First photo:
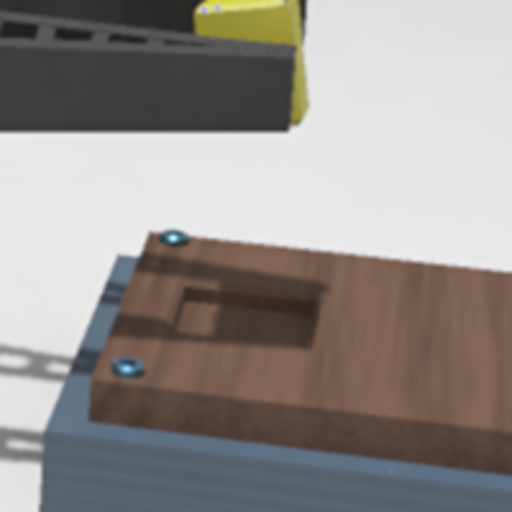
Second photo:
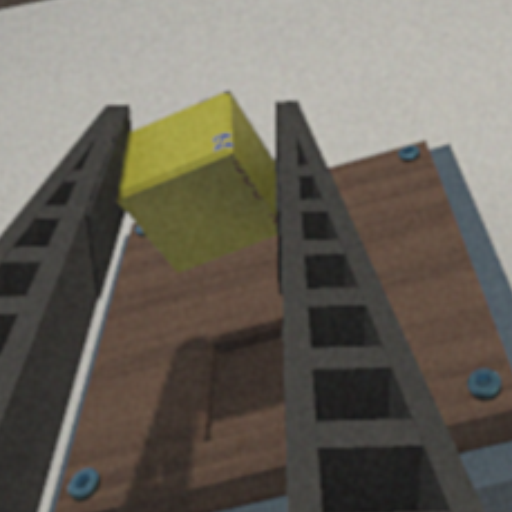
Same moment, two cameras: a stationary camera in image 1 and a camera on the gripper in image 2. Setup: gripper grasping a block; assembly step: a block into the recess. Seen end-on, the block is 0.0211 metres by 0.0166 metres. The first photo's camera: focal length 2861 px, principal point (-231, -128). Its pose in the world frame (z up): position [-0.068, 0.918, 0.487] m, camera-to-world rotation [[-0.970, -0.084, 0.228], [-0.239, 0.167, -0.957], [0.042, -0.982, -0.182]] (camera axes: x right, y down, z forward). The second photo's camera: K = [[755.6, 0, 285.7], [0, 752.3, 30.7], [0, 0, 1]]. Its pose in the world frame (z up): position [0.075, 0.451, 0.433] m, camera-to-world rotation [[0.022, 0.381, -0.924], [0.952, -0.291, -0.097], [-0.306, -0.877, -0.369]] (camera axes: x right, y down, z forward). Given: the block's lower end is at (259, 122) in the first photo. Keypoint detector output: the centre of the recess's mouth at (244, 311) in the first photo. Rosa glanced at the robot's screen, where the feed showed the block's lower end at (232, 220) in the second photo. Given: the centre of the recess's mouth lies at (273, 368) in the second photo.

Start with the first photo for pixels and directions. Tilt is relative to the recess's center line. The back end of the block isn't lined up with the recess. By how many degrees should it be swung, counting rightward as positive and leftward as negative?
+10°
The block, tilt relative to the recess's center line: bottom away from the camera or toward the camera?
Toward
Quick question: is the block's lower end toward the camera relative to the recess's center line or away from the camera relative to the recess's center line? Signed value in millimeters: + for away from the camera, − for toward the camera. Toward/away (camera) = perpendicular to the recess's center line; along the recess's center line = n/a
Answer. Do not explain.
-4.1
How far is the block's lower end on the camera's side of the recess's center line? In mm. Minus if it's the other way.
4.1
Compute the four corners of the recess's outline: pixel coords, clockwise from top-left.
(185, 279), (315, 295), (306, 345), (169, 328)
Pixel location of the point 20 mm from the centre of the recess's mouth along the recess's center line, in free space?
(252, 205)
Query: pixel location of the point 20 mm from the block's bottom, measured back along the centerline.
(247, 11)
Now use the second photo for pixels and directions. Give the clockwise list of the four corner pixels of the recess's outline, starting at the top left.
(211, 340), (336, 307), (347, 400), (202, 437)
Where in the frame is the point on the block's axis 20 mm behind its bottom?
(179, 148)
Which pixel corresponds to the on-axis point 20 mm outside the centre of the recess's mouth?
(240, 294)
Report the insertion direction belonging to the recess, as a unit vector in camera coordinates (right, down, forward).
[0.31, 0.88, 0.37]
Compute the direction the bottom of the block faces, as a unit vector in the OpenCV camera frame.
[0.41, 0.75, 0.52]
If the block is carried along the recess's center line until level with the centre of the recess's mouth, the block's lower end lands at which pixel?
(292, 361)
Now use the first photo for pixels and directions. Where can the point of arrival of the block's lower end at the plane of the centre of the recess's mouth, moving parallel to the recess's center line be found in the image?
(244, 318)
